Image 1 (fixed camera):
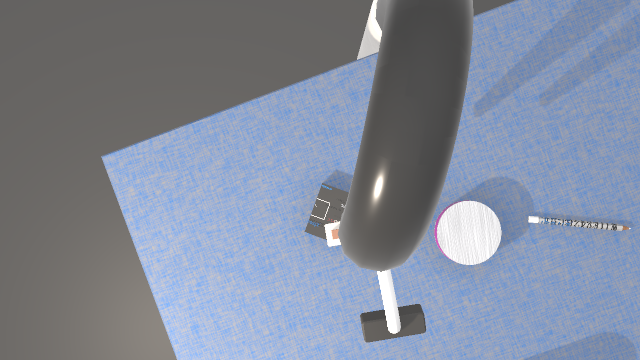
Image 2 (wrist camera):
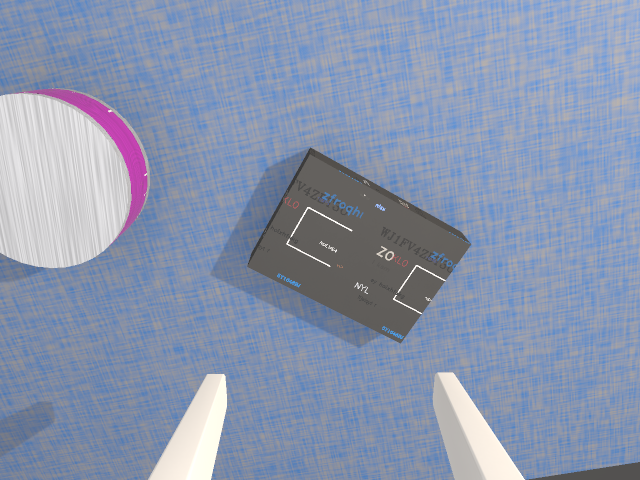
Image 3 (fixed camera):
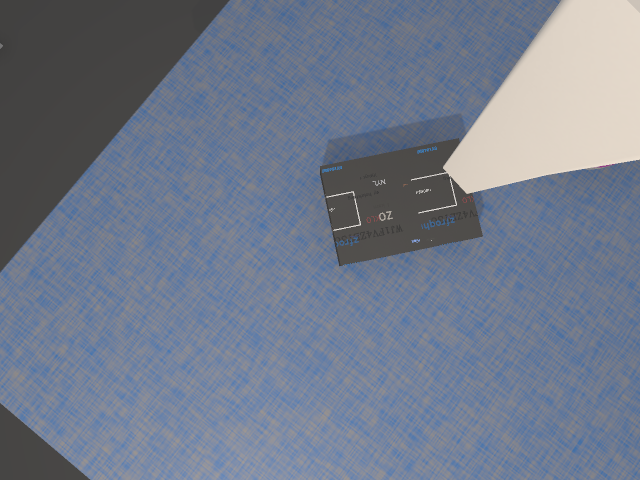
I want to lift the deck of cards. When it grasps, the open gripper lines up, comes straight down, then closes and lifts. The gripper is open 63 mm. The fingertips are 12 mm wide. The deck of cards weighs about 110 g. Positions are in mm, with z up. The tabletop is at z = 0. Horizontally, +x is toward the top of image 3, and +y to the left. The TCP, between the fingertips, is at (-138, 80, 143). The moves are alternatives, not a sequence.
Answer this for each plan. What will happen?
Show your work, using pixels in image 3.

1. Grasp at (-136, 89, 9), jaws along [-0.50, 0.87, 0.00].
Open fingertips: (373, 214) and (449, 170)
Their height above the table: 9 mm
Way in: a finger hits the deck of cards at (451, 160).
Answer: A finger hits the deck of cards on the way in.

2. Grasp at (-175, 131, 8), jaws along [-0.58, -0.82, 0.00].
Open fingertips: (315, 221) and (389, 273)
Their height above the table: 8 mm
Way in: clear.
The fingers overlap it by 11 mm from their tips.
They meet a corner or a slope.
That's too steep for friction to hold.
Answer: It slips out as the fingers close.
